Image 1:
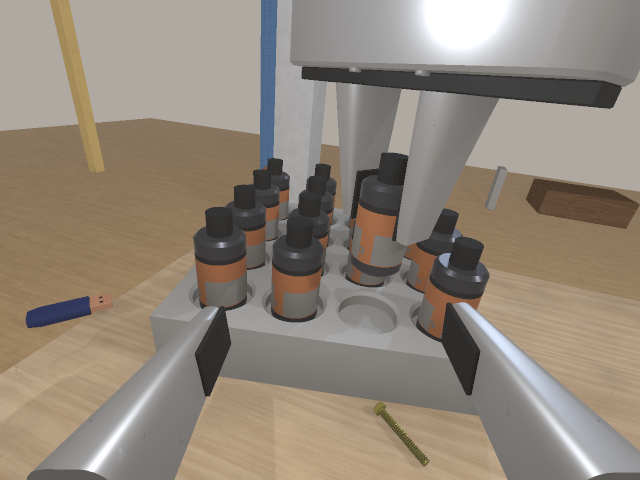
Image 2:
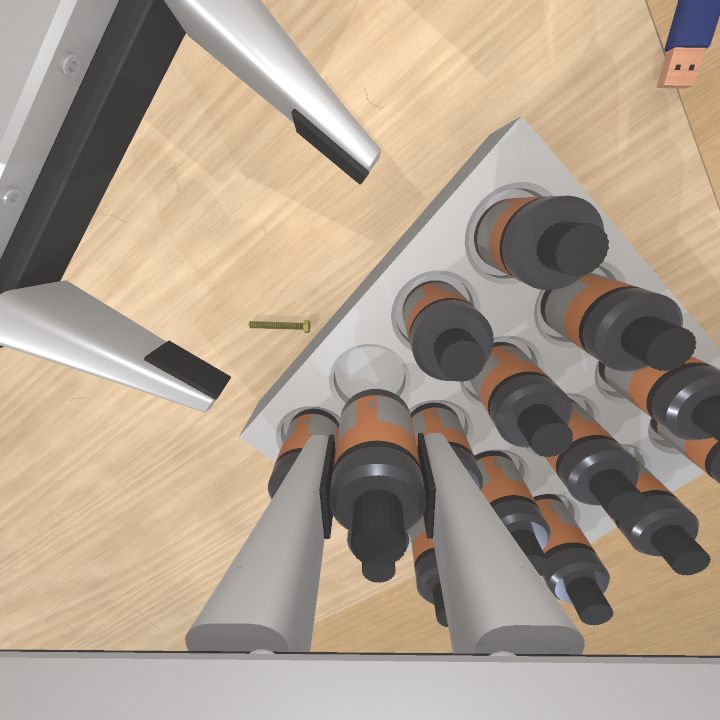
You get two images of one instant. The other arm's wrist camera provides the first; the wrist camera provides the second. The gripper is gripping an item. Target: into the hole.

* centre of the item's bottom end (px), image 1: (374, 265)
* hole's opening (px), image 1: (368, 310)
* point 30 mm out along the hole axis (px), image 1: (377, 265)
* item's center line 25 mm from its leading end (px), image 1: (383, 222)
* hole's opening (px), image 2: (369, 382)
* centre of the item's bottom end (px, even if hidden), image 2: (375, 417)
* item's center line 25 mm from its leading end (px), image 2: (376, 458)
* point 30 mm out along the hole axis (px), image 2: (369, 417)
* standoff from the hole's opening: 28.3 mm
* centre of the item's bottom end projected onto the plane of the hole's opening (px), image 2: (374, 383)
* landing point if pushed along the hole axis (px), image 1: (366, 307)

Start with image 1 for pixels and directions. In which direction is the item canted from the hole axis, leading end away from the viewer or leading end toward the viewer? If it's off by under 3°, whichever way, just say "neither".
neither

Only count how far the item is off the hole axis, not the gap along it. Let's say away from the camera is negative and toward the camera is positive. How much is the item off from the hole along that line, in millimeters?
-2.2 mm

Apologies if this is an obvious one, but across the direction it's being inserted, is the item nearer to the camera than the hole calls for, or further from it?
further
